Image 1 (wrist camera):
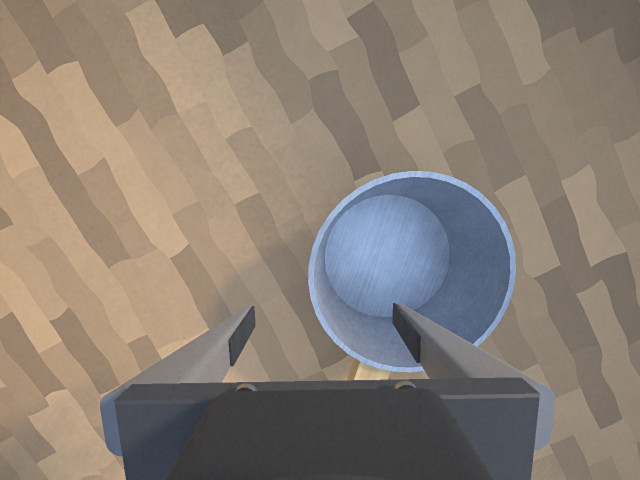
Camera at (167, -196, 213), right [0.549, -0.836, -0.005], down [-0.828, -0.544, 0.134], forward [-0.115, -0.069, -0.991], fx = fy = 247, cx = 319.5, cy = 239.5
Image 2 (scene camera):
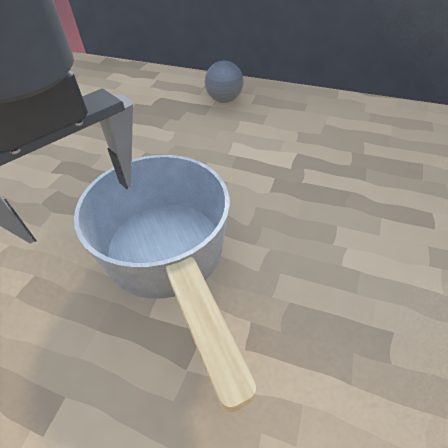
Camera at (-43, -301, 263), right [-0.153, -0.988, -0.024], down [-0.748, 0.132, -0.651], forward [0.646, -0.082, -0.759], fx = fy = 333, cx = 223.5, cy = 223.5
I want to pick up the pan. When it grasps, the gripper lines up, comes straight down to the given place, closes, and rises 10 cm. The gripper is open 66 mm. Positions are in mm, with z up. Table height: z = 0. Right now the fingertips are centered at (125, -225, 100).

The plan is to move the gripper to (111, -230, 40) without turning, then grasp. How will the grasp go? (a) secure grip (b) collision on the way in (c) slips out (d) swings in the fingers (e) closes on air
d
